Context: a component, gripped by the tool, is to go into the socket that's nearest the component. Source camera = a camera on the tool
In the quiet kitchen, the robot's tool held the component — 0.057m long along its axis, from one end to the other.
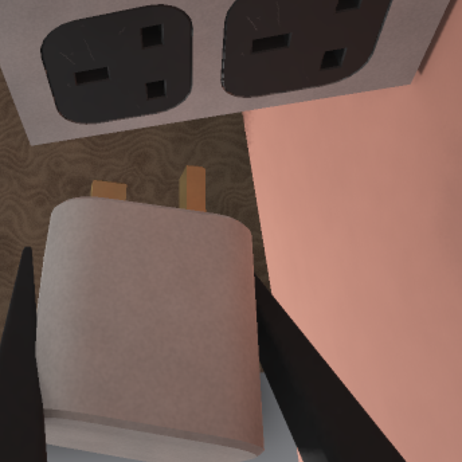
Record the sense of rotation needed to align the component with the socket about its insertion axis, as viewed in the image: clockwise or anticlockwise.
anticlockwise
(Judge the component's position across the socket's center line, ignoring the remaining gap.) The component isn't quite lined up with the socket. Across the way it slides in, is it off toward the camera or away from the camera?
away
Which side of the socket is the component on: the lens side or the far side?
the far side
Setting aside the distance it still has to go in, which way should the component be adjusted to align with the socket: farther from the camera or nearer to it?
Nearer
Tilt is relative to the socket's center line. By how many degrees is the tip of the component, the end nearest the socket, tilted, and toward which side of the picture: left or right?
10° to the right
